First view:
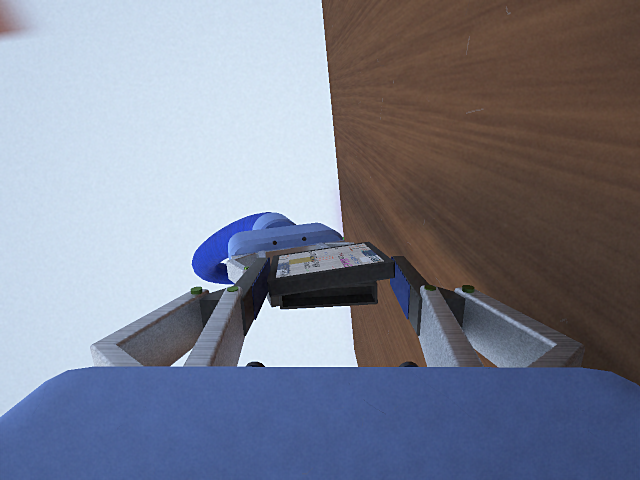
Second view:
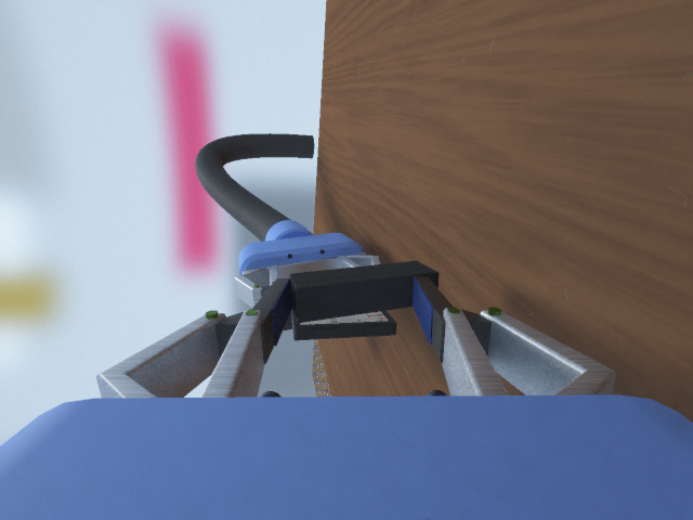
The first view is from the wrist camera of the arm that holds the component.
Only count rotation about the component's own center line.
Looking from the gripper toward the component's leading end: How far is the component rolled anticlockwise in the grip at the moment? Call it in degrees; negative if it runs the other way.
7
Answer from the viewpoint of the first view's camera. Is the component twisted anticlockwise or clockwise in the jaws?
Anticlockwise
